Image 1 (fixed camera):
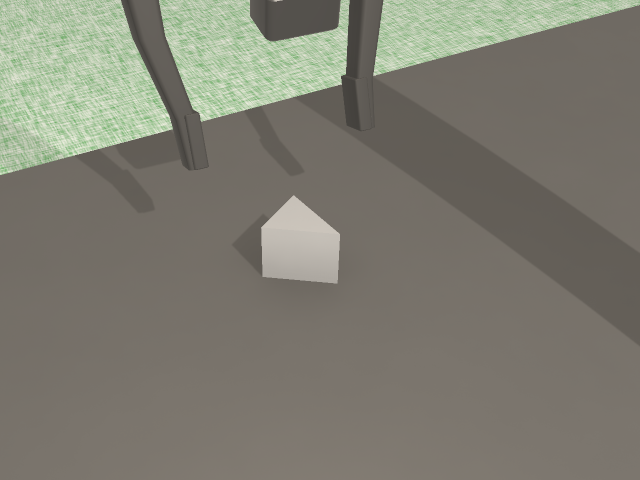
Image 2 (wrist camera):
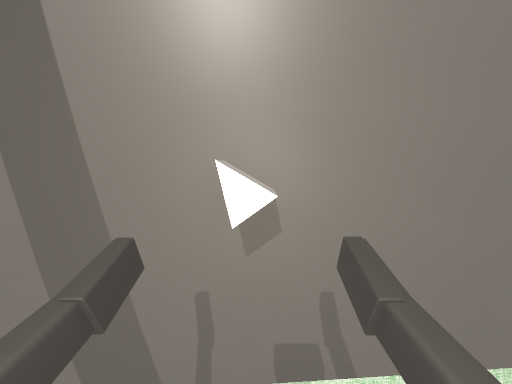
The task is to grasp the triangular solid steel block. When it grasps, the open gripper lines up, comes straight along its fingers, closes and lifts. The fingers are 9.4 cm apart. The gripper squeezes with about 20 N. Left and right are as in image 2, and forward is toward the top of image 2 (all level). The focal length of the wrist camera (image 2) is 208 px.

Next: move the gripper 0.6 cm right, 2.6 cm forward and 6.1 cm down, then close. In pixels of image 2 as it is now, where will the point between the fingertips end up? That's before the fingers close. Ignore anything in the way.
(254, 186)

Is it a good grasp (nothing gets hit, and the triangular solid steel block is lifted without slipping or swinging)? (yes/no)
yes
